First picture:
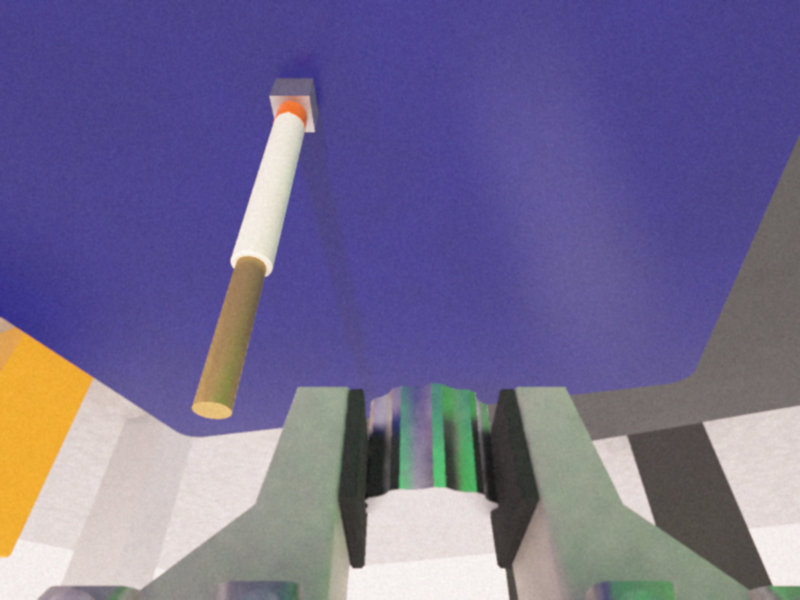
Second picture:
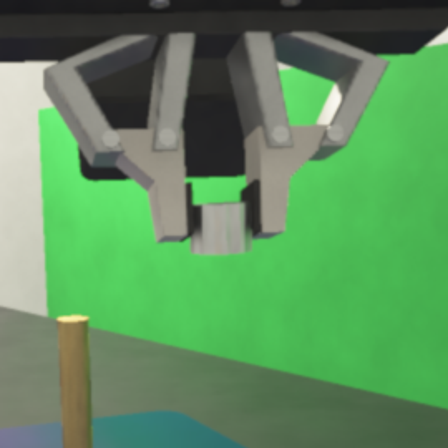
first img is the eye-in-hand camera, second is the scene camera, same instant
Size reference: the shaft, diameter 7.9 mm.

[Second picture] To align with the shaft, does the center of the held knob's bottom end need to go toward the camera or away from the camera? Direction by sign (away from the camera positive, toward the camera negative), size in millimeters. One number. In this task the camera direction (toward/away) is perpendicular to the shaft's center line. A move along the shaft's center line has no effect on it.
-31.8

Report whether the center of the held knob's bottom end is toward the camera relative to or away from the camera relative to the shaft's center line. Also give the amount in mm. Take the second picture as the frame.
away, 31.8 mm

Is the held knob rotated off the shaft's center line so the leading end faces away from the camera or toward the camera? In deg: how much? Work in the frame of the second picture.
away, 1°
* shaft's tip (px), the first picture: (212, 410)
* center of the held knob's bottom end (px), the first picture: (427, 411)
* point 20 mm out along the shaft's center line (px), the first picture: (184, 513)
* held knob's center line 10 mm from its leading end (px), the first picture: (429, 482)
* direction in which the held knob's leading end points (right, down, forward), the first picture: [0.02, -0.78, 0.62]
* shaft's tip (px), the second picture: (72, 318)
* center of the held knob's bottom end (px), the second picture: (221, 251)
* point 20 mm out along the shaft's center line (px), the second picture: (69, 238)
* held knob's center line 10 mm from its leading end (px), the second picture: (220, 215)
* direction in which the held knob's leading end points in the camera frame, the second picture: [0.05, 0.97, 0.23]
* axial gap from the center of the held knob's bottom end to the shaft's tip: 13.2 mm
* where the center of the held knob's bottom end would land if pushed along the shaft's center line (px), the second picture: (221, 298)
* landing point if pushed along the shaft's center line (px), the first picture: (424, 337)

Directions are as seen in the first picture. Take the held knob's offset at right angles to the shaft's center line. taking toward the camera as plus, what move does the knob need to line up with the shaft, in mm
-35.7 mm

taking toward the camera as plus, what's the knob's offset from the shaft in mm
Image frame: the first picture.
+35.7 mm
